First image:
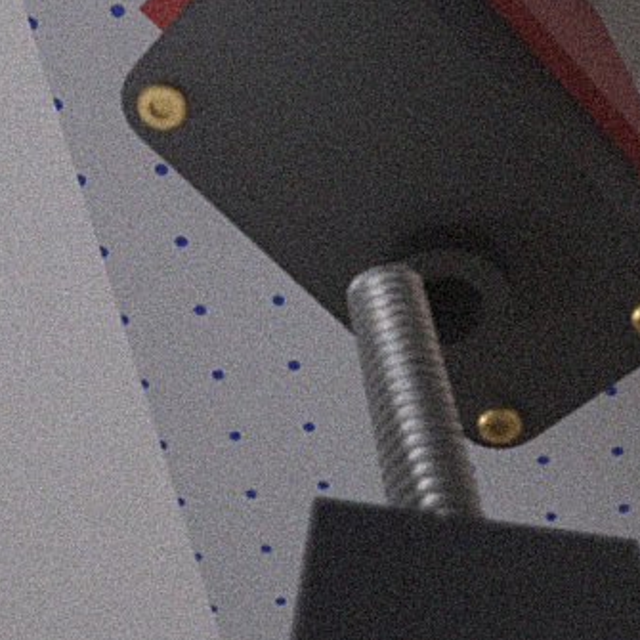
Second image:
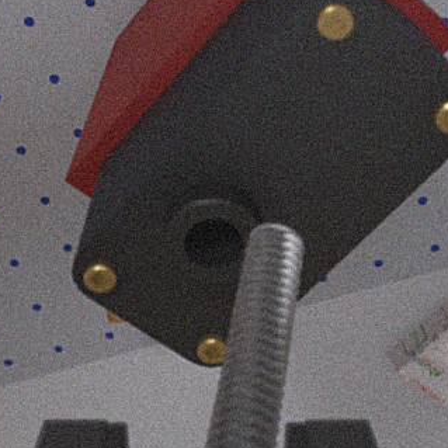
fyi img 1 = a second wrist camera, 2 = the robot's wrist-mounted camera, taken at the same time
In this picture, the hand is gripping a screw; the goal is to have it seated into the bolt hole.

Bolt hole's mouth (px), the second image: (213, 243)
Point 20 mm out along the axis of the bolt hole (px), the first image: (446, 439)
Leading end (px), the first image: (384, 288)
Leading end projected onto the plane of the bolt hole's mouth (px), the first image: (389, 236)
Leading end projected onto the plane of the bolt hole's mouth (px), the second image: (270, 200)
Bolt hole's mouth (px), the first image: (445, 311)
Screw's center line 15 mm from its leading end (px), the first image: (414, 418)
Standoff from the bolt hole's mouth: 10 mm
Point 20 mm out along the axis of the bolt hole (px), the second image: (215, 339)

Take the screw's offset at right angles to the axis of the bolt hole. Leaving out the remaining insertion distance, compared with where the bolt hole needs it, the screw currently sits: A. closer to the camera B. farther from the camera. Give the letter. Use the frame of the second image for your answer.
A

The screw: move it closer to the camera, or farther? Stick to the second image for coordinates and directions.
Farther

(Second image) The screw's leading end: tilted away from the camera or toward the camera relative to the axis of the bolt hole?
Toward

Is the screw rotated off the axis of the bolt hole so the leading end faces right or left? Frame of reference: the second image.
Right

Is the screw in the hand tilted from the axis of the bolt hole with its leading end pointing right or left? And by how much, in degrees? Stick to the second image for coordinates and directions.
14° right

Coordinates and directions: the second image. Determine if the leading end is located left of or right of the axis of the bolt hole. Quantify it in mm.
10 mm right

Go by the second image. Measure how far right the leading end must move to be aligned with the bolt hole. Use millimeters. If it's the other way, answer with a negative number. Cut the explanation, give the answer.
-10
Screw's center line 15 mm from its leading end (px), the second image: (259, 338)
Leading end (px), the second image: (276, 240)

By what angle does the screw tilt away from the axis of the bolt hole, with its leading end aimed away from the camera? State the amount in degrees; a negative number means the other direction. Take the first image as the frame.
-15

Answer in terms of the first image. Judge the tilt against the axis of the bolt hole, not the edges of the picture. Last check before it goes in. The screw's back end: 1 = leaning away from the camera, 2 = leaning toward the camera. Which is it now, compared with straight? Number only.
1
